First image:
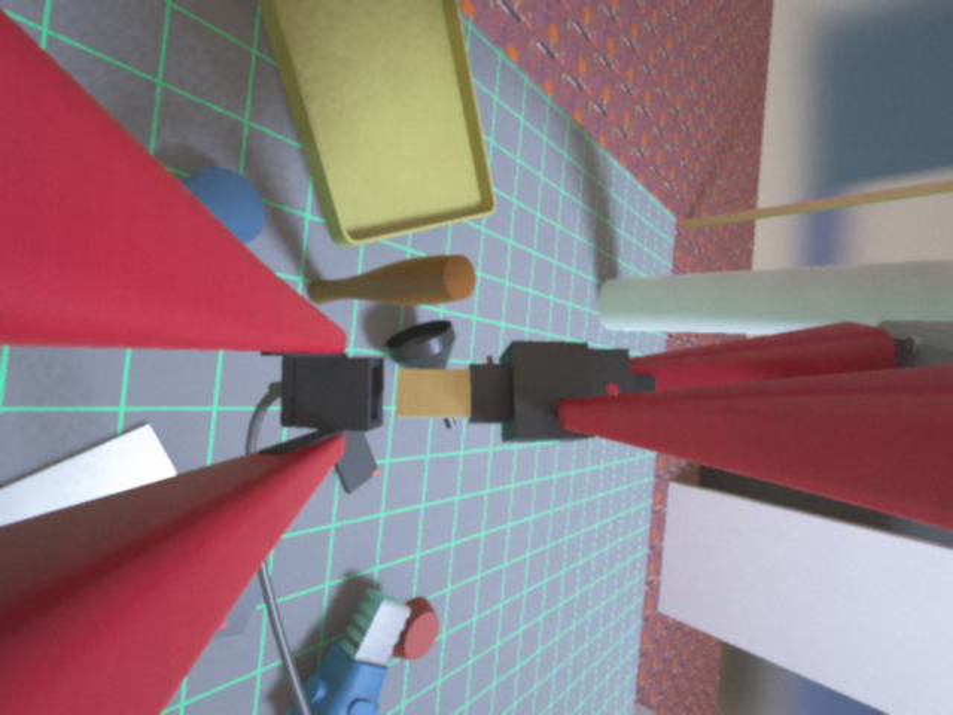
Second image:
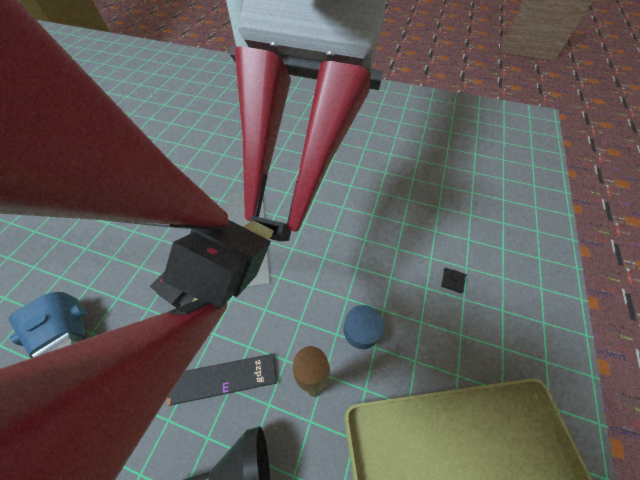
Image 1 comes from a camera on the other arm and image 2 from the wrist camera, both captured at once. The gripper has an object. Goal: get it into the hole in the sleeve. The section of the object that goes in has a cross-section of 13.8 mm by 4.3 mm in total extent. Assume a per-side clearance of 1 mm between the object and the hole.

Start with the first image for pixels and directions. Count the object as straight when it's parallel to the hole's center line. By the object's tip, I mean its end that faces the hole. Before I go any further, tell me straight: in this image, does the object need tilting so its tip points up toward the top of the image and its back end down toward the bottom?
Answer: Yes

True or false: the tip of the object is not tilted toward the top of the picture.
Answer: True

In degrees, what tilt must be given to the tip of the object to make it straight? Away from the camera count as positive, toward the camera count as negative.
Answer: +17°

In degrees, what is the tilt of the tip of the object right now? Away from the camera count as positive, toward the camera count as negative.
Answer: -17°
